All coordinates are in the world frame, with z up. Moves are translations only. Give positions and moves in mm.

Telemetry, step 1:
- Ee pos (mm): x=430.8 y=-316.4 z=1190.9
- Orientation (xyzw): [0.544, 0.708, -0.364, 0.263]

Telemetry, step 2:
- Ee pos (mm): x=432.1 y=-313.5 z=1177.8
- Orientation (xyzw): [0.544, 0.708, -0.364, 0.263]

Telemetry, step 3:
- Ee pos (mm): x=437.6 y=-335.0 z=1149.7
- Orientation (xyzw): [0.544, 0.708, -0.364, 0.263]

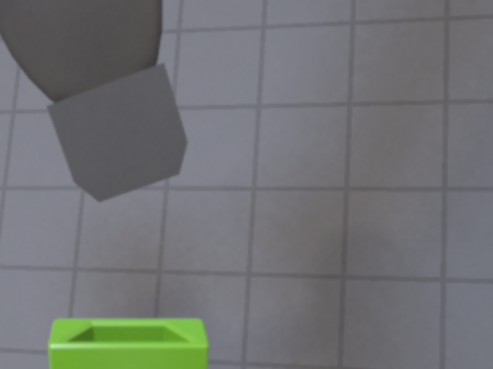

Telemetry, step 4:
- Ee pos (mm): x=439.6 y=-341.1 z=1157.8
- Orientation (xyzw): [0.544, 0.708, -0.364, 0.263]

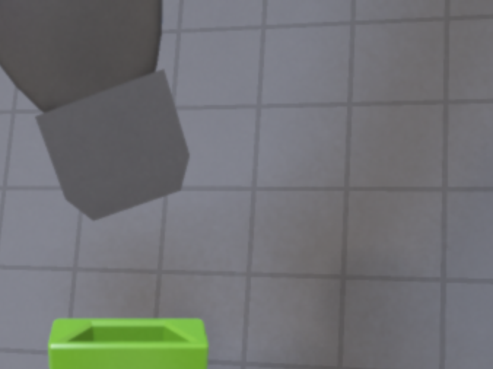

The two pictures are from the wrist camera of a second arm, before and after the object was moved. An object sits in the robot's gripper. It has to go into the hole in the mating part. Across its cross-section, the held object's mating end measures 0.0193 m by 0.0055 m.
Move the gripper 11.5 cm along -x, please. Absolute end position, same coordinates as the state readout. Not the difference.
x=324.6 y=-341.1 z=1157.8

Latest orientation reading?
[0.544, 0.708, -0.364, 0.263]
